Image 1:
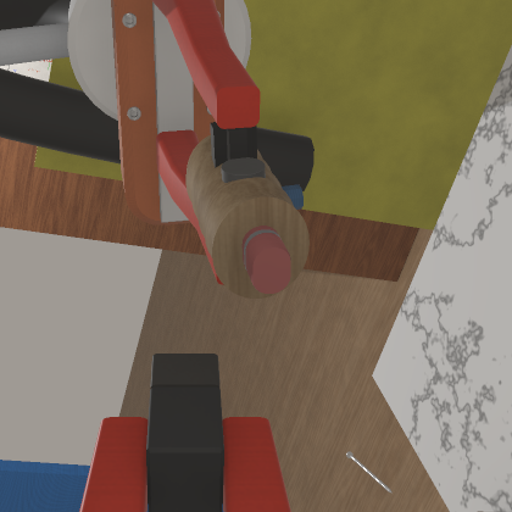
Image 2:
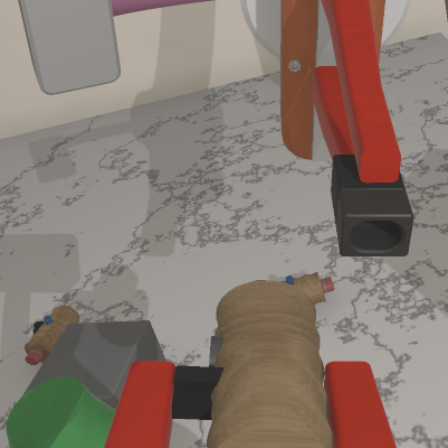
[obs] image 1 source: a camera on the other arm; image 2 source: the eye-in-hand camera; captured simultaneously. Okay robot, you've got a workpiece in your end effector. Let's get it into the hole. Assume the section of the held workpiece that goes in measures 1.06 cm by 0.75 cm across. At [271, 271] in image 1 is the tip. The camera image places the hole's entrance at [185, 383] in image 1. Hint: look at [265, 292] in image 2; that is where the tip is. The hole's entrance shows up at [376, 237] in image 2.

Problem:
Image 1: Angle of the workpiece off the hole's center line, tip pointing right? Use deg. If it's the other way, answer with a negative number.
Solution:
9

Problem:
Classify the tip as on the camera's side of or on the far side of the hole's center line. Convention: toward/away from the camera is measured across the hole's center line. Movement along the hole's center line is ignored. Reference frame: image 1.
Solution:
Camera's side

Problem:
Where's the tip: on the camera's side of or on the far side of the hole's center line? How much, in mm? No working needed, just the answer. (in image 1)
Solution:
Camera's side, 23.6 mm

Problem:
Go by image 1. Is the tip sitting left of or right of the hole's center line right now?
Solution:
Right
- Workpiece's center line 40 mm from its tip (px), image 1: [227, 182]
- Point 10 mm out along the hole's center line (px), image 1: [185, 350]
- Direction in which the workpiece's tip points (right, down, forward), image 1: [0.15, 0.39, -0.91]
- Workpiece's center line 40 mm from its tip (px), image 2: [270, 436]
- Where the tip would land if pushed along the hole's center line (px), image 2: [265, 286]
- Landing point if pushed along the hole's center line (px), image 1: [273, 276]

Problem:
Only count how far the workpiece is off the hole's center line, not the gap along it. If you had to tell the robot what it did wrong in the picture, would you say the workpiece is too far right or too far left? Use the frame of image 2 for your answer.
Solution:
I'd say it's too far left.

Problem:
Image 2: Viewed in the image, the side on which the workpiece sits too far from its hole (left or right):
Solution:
Left
